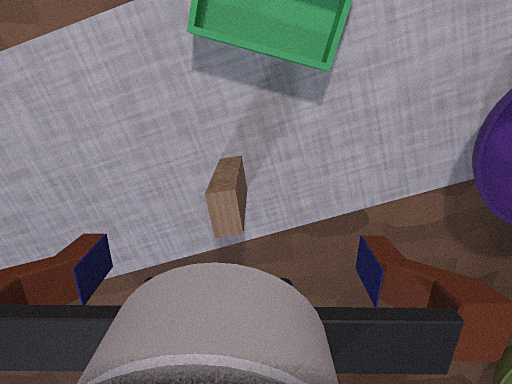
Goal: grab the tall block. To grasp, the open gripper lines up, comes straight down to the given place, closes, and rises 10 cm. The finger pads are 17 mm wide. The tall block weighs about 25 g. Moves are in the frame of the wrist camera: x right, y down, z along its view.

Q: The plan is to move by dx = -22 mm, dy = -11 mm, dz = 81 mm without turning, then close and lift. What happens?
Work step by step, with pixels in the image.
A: Open fingertips: (133, 212) and (287, 213)
Their height above the table: 48 mm
Way in: clear.
The fingers overlap it by 29 mm from their tips.
Width at the pads: 22 mm
Once gripped, the pads press on it head-on.
Weight: about 25 g
Center of mass: (229, 191), 12 mm horizontally from the middle of where it's gripped
The pads can hold that.
Answer: It's held firmly, and lifts cleanly.
